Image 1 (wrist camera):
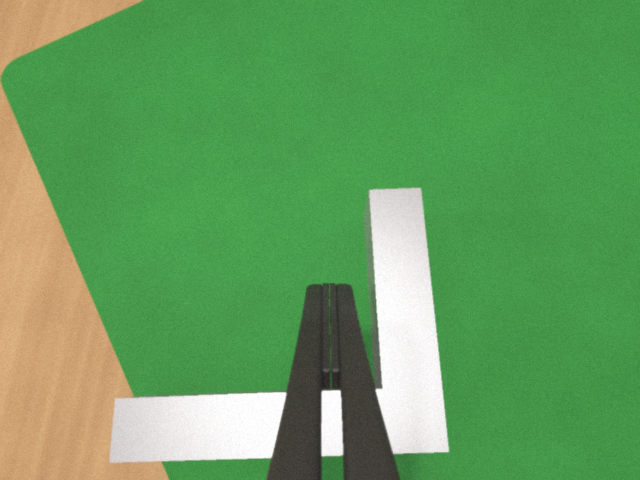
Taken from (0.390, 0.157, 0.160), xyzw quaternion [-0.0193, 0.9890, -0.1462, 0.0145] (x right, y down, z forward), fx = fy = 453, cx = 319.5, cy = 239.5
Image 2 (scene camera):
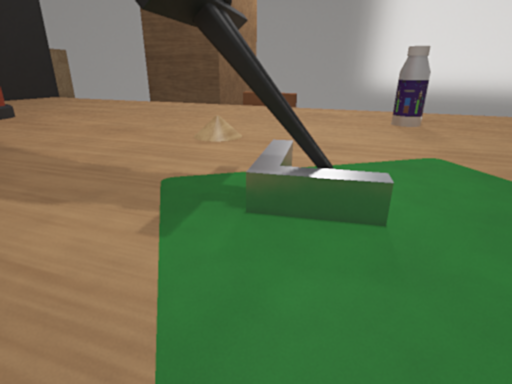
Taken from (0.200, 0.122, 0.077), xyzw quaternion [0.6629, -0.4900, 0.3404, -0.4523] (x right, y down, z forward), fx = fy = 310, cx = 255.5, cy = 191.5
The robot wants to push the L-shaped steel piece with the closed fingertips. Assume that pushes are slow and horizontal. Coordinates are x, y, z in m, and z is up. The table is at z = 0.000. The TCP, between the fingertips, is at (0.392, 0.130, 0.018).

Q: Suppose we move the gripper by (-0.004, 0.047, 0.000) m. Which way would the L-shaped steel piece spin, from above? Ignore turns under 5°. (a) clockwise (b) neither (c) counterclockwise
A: b

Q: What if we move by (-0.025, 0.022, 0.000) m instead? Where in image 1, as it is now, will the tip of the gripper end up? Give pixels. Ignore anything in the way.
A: (409, 367)
